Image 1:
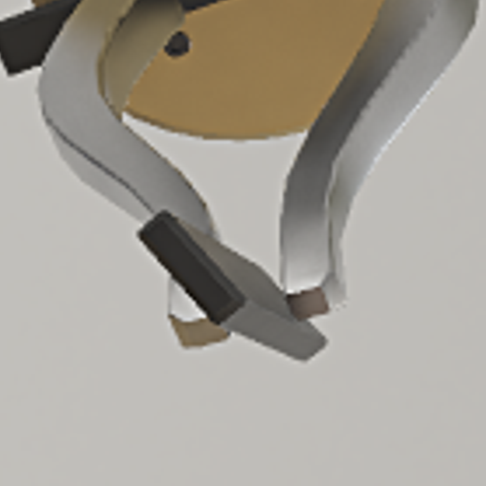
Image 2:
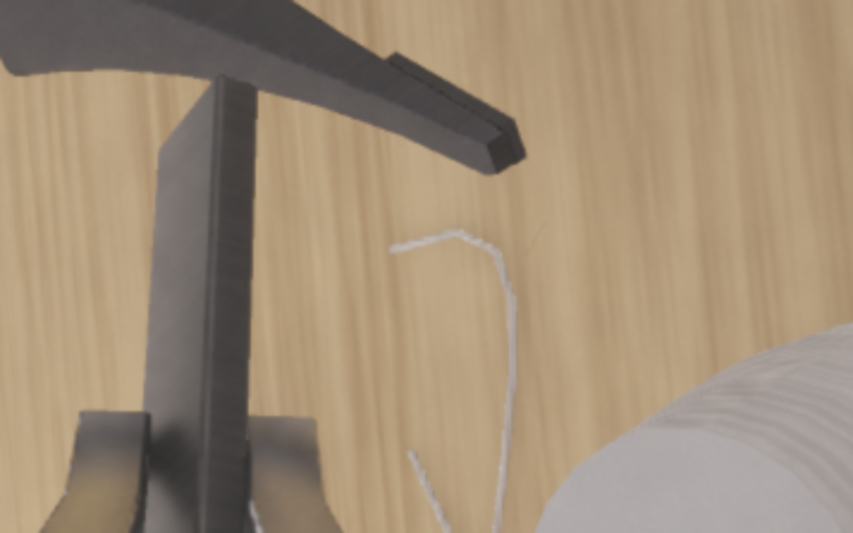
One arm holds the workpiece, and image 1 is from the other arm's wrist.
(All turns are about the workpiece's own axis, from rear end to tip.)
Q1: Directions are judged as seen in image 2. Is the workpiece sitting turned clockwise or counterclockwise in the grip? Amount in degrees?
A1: Clockwise, 24°
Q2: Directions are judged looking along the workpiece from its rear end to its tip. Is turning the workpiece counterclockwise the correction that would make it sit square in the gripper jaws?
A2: Yes
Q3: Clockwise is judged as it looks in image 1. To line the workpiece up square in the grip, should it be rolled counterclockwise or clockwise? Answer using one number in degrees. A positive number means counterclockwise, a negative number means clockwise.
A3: -24
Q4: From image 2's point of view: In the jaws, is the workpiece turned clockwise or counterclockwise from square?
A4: Clockwise
